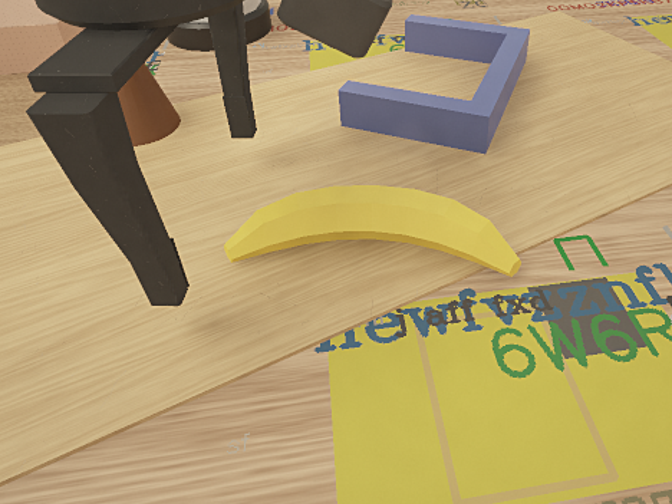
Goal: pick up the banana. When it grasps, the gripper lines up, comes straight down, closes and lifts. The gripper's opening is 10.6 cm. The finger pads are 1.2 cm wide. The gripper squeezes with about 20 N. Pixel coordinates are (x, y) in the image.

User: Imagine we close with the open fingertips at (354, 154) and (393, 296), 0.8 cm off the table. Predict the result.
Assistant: It's held firmly, and lifts cleanly.
